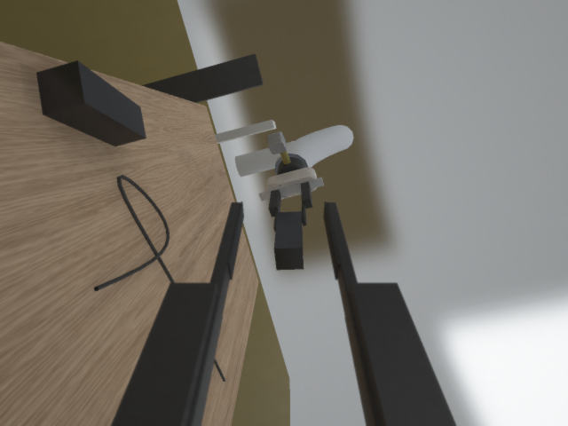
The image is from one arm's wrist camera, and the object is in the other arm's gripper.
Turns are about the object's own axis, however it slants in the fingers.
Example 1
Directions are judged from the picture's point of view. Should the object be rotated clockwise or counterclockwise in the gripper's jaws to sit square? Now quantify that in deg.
counterclockwise, 12.7°
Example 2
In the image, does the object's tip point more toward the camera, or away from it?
toward
